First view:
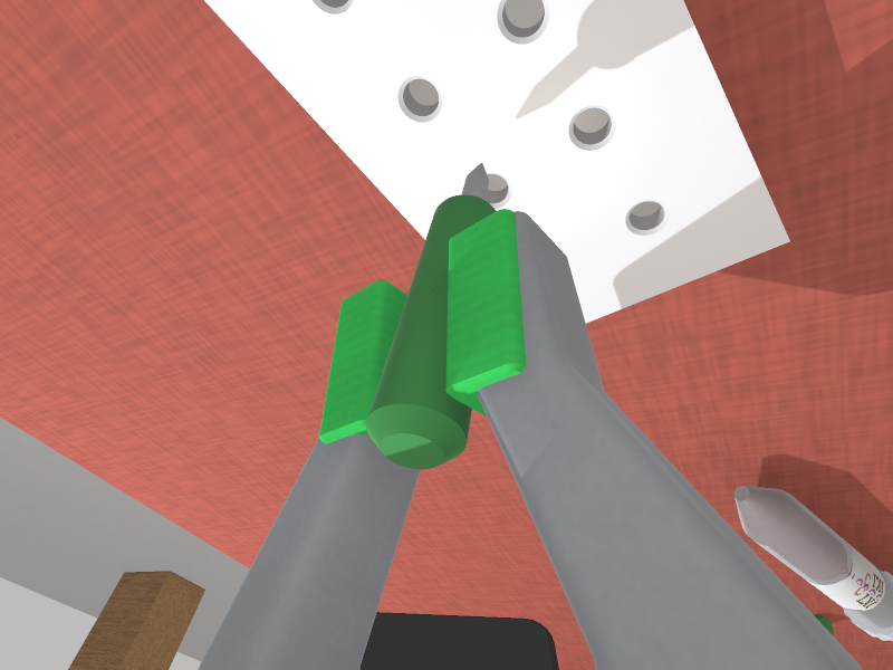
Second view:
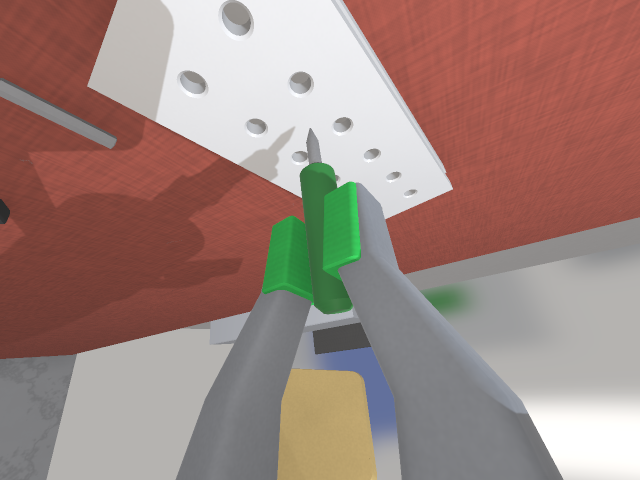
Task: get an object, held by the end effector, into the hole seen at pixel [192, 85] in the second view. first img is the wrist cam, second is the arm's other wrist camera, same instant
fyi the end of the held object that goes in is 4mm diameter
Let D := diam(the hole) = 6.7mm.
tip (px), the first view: [481, 164]
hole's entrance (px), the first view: [647, 218]
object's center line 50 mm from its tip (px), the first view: [429, 379]
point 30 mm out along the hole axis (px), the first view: [665, 322]
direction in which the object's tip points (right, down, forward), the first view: [0.16, -0.71, 0.69]
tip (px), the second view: [310, 128]
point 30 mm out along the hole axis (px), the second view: [183, 166]
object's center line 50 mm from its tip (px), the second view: [331, 273]
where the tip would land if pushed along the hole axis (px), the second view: [307, 112]
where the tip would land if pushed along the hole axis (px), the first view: [486, 144]

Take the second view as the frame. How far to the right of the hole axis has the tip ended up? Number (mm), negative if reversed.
35

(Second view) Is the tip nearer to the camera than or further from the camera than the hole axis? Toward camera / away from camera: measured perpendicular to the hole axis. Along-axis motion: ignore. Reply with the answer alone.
further

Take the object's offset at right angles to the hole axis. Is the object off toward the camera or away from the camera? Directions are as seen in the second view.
away from the camera
